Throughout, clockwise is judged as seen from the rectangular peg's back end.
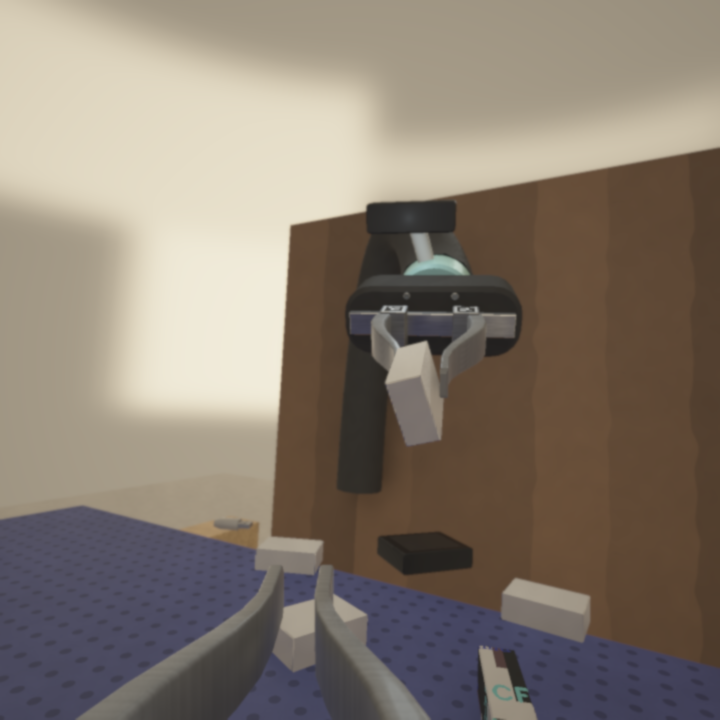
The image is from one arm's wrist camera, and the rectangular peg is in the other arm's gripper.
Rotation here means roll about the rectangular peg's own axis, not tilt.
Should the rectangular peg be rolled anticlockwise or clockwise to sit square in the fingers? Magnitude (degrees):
17° anticlockwise
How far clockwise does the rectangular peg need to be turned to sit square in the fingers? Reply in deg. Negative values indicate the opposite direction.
-17
